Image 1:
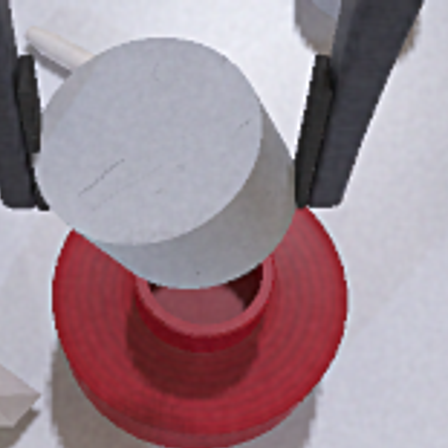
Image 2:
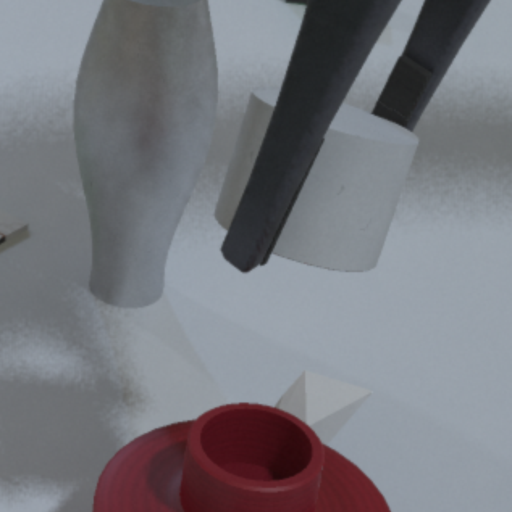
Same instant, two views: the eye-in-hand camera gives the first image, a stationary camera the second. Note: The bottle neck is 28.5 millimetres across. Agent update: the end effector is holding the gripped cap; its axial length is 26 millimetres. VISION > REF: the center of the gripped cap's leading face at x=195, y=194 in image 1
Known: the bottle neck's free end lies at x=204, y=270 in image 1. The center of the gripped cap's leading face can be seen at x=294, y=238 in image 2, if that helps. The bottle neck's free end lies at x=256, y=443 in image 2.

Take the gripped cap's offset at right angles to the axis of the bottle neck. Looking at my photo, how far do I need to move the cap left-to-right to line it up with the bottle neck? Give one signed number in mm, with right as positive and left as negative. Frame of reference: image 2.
-0.8 mm

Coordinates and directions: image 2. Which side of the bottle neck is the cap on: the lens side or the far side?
the far side

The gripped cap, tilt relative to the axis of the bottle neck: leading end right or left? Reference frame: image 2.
Left

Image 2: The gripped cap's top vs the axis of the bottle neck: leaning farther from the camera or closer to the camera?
Farther
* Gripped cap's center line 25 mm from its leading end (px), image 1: x=144, y=138
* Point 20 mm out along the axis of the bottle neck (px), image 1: x=209, y=240
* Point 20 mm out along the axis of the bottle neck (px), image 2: x=269, y=365
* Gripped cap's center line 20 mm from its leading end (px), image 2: x=326, y=141
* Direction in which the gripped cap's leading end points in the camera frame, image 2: [-0.26, 0.93, 0.25]
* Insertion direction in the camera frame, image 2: [-0.07, 0.87, 0.49]
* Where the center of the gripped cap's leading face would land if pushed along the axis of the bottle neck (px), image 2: x=261, y=433
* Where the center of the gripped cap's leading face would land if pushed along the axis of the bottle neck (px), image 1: x=186, y=275

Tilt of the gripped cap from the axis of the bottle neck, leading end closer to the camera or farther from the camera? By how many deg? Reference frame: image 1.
Farther, 3°

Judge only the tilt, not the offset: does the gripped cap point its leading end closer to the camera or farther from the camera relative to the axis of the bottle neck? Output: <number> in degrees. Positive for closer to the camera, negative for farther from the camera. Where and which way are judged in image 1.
-3
